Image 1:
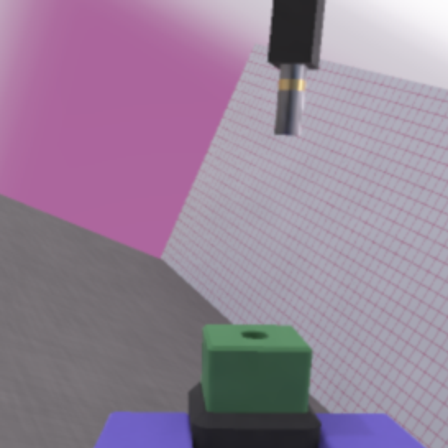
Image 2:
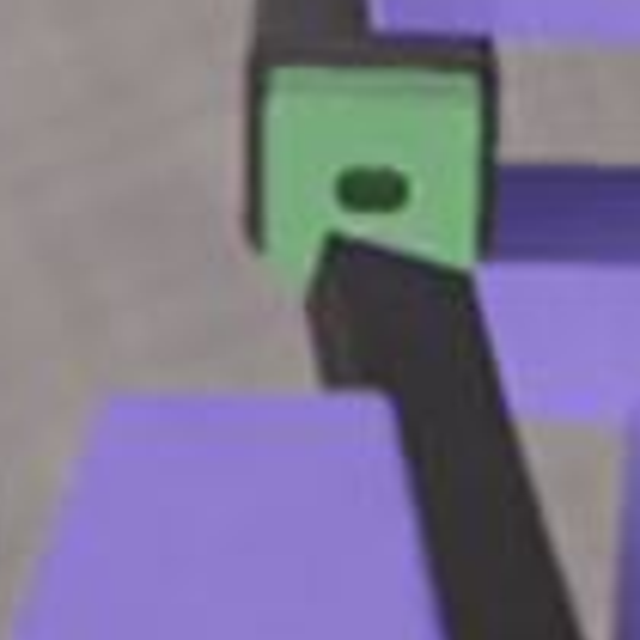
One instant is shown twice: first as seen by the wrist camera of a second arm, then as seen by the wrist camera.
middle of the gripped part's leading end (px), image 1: [287, 135]
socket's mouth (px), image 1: [254, 334]
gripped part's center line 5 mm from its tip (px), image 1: [293, 74]
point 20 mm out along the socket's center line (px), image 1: [266, 119]
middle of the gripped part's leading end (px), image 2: [379, 255]
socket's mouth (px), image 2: [371, 190]
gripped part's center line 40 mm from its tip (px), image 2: [456, 565]
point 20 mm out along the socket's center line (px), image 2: [376, 303]
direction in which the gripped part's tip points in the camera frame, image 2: [-0.07, -0.43, 0.90]
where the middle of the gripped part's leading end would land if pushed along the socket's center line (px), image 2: [374, 154]
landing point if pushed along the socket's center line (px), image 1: [274, 335]

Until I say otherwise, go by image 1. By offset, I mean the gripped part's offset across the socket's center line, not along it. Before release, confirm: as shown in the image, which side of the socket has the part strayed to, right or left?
Right

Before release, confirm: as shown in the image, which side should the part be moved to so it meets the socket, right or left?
Left

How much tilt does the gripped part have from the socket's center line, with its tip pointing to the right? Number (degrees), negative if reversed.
-2

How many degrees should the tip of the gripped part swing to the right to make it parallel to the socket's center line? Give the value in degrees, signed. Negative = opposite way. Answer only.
2

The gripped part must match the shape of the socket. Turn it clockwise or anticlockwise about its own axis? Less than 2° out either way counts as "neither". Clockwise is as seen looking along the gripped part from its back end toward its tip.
anticlockwise

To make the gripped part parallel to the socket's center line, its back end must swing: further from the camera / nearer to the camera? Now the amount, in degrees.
further, 3°

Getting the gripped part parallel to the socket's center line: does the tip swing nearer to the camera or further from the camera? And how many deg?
nearer, 3°
